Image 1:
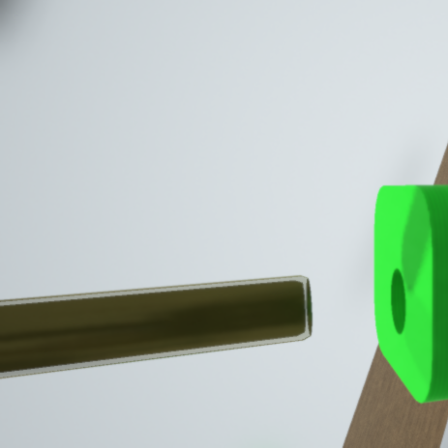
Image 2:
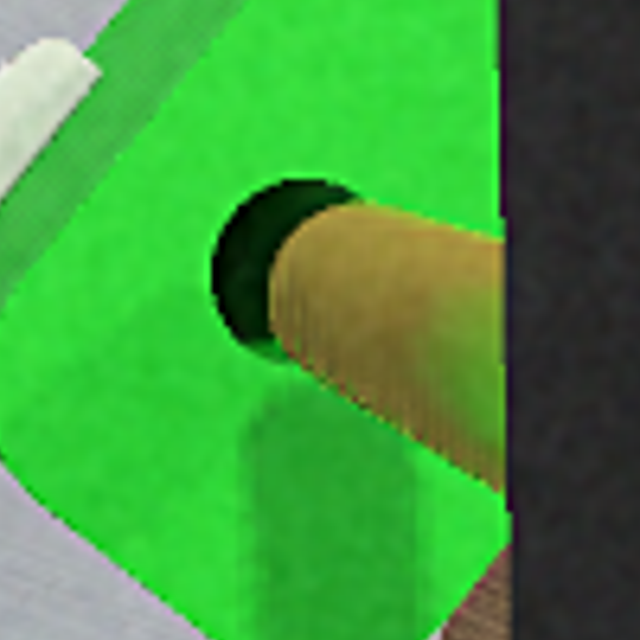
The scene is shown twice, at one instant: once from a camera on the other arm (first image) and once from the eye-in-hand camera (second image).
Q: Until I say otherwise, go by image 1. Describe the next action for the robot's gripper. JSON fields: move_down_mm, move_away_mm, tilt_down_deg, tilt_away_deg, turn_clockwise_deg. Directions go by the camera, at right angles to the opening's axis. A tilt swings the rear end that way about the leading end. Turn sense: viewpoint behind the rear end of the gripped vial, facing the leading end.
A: {"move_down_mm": 0.1, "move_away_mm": 0.1, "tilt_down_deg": -2, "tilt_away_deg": 1, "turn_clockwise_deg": 0}
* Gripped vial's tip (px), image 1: [309, 306]
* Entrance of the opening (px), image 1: [397, 301]
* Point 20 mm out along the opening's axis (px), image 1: [253, 311]
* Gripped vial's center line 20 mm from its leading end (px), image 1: [145, 323]
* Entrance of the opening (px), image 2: [304, 273]
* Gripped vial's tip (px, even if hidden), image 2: [358, 295]
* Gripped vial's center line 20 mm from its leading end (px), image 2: [441, 332]
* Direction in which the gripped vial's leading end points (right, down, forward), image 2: [-0.16, -0.03, 0.99]
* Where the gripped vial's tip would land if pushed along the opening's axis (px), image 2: [305, 276]
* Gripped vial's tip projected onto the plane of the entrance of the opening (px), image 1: [398, 300]

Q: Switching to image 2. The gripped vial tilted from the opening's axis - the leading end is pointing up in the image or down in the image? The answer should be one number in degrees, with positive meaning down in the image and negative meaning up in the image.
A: 0
